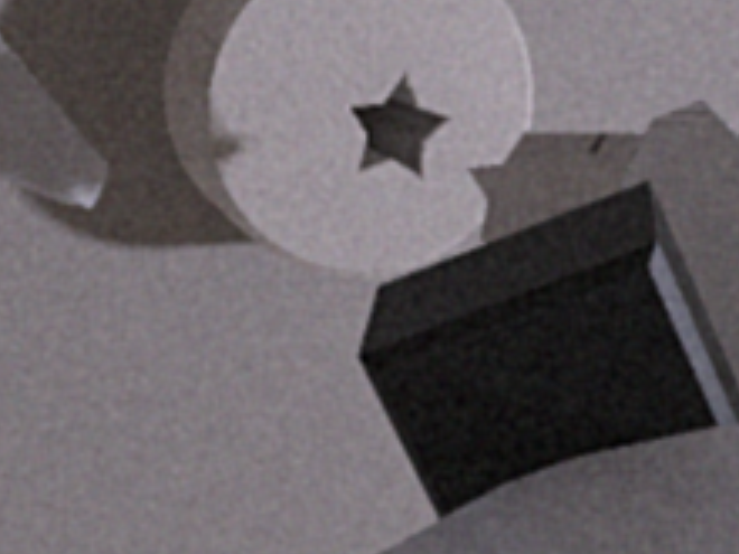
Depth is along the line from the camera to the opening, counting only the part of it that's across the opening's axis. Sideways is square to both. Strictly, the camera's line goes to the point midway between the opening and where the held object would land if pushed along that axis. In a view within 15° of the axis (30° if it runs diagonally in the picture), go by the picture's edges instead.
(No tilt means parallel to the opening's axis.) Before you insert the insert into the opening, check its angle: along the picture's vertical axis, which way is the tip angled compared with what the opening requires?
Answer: Down
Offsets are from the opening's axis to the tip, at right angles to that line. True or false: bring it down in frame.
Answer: False
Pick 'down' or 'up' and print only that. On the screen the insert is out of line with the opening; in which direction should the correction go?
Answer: up
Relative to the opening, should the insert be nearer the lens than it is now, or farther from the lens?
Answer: Nearer
